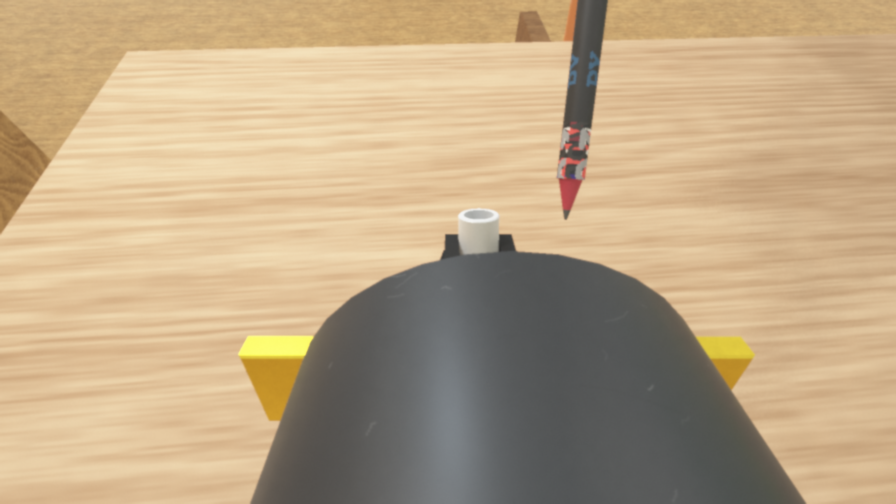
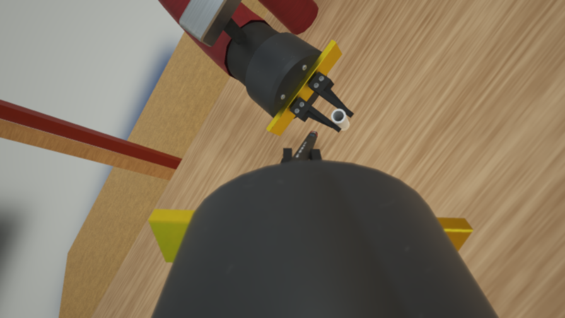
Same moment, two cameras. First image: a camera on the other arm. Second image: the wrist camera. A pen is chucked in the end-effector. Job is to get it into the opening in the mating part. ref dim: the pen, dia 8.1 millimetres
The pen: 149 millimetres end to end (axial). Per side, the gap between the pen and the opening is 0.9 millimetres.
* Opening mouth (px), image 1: (478, 214)
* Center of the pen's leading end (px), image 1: (565, 219)
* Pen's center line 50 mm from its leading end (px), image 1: (587, 41)
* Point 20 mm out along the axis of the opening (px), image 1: (479, 150)
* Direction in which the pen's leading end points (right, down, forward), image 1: [-0.07, 0.98, 0.17]
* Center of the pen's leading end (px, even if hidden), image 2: (314, 133)
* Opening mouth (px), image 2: (338, 116)
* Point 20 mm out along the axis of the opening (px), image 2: (335, 111)
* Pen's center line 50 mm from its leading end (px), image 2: (309, 141)
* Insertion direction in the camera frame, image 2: [0.31, 0.01, 0.95]
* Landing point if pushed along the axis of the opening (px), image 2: (314, 133)
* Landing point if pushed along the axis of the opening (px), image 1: (565, 220)

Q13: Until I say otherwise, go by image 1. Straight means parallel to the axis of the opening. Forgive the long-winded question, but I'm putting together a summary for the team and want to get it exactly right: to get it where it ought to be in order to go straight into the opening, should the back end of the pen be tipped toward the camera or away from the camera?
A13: Toward

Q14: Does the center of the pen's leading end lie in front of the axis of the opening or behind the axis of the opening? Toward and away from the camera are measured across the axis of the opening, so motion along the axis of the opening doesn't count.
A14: In front

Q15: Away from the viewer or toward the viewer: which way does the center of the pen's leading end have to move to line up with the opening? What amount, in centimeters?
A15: Away, 0.3 cm

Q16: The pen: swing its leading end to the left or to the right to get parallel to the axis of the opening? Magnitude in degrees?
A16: Right, 3°

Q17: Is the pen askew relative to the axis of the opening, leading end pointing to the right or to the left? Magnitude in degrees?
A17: Left, 3°

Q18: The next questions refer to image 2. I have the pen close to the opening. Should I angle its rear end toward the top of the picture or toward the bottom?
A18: Top

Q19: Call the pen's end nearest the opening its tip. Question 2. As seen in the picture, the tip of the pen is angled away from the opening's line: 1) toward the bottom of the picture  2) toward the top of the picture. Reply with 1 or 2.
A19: 2
